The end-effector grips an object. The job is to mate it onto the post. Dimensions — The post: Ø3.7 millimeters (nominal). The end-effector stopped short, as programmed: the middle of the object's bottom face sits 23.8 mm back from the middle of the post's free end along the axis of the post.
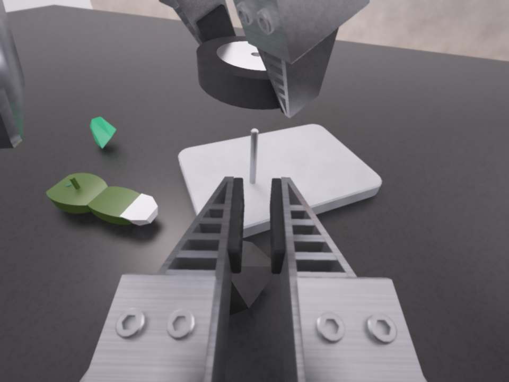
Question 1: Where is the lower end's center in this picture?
[254, 83]
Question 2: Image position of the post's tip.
[254, 130]
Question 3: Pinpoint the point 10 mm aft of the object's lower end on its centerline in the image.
[256, 56]
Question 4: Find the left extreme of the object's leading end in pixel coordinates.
[199, 77]
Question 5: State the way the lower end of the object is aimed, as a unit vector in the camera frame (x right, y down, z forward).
[-0.09, 0.69, 0.72]
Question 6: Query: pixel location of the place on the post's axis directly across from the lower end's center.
[256, 79]
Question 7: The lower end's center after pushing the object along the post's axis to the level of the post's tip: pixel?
[252, 134]
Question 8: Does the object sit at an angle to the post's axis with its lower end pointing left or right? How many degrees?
3 deg left
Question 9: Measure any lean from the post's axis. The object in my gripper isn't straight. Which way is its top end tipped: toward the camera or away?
Toward the camera.
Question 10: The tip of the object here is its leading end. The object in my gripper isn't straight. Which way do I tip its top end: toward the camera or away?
Away from the camera.
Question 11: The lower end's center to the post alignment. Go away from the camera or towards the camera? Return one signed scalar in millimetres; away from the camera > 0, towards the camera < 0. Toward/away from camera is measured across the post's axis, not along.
3.8
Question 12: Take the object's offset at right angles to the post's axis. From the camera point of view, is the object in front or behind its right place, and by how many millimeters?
In front, 3.8 mm
